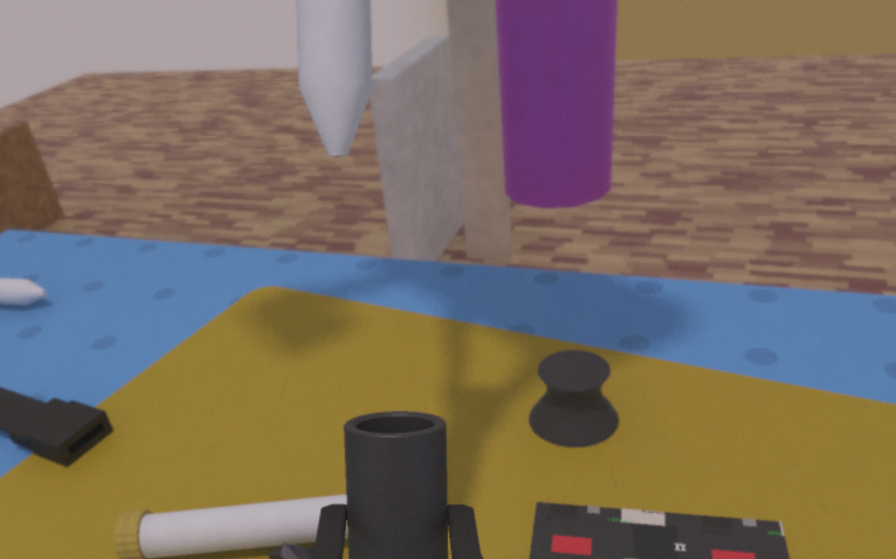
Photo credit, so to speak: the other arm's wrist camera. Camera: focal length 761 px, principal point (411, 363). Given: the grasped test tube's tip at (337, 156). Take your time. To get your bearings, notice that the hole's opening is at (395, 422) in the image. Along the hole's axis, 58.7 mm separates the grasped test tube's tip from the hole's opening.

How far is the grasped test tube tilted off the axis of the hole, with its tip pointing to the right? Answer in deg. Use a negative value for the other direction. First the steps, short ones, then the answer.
Tip at (337, 156)
30 mm back along its center line: (333, 13)
If it were straight, that would be at (332, 13)
The difference has a component of 1.4 px to the right
At about 4.64 px/mm, that's 1.4 / 4.64 = 0.3 mm
Its back end leans asin(0.3 / 30) = 1° that way, so its tip points to the left
Answer: -1
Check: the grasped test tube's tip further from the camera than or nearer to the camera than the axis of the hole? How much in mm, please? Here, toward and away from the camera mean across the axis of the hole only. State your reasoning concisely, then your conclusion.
Tip at (337, 156), hole at (395, 422)
Gap along the axis ≈ 58.7 mm
Pushed straight in, it lands at (347, 413)
Its miss has a component of 11.2 px further from the camera
Scale that way ≈ 1.02 px/mm
Offset = 11.2 / 1.02 = 11.0 mm
Answer: 11.0 mm further
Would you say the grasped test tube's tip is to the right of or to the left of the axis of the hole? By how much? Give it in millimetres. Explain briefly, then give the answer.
Tip at (337, 156), hole at (395, 422)
Gap along the axis ≈ 58.7 mm
Pushed straight in, it lands at (347, 413)
Its miss has a component of 47.3 px to the left
Scale that way ≈ 4.37 px/mm
Offset = 47.3 / 4.37 = 10.8 mm
Answer: 10.8 mm left
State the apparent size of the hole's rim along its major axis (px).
78
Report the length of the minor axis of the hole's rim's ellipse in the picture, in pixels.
19
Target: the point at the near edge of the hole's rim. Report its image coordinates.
(396, 432)
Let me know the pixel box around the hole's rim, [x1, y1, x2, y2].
[355, 413, 434, 432]
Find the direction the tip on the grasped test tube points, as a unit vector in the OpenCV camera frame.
[0.01, 0.99, 0.16]
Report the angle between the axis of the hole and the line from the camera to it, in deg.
76
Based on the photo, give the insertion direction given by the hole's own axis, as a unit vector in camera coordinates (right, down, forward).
[0.02, 0.99, 0.17]
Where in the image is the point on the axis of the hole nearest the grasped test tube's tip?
(387, 150)
